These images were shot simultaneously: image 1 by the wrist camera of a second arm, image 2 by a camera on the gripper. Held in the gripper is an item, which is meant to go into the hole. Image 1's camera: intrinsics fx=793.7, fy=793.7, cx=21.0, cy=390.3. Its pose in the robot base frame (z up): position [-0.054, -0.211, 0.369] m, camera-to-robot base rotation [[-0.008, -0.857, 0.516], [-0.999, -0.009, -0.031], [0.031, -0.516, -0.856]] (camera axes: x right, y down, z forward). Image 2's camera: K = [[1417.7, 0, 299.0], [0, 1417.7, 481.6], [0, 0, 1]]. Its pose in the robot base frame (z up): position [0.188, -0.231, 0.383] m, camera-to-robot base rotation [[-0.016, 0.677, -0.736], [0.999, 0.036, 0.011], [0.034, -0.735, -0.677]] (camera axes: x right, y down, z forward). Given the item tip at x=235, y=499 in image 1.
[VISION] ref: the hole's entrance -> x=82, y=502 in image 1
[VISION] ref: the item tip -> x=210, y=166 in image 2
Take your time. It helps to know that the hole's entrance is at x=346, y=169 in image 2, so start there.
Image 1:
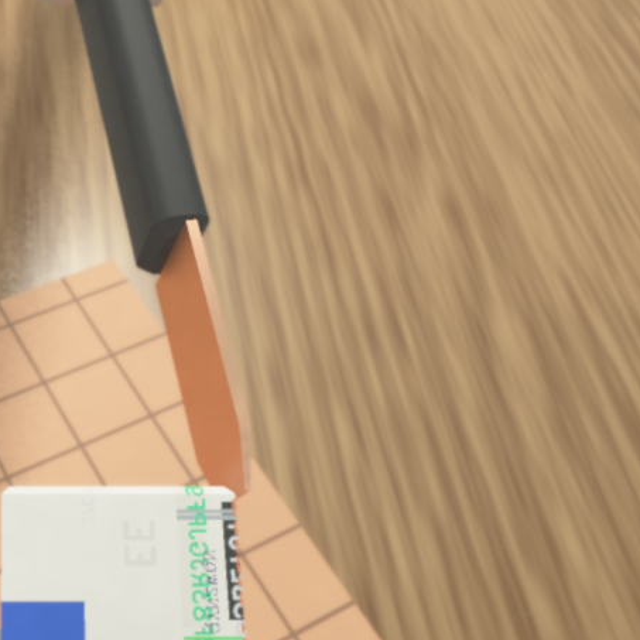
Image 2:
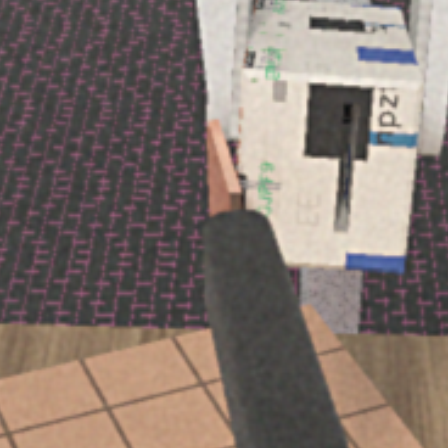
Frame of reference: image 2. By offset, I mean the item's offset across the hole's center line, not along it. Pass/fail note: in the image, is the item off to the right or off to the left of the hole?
Off to the left
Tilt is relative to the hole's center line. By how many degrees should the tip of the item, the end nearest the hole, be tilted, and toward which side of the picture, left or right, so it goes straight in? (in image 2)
9° to the right
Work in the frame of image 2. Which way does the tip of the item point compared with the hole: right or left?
Left
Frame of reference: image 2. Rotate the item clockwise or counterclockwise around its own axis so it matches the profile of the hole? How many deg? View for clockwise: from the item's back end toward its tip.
4° clockwise
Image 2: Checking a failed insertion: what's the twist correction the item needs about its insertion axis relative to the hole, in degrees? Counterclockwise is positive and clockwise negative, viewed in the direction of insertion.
-4°
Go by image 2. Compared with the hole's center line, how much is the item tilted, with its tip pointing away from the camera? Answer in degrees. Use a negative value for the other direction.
-3
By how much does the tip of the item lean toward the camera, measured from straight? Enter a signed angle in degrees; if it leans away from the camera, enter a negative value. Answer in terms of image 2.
3°
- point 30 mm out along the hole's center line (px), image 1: x=78, y=300
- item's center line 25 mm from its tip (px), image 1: x=194, y=336
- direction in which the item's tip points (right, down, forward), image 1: [0.16, 0.93, -0.33]
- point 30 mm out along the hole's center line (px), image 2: x=350, y=227
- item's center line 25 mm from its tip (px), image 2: x=226, y=224
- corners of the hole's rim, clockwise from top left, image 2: x=343, y=103, x=359, y=104, x=348, y=233, x=333, y=232
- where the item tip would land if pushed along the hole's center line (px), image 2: x=210, y=165
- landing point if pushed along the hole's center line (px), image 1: x=235, y=502
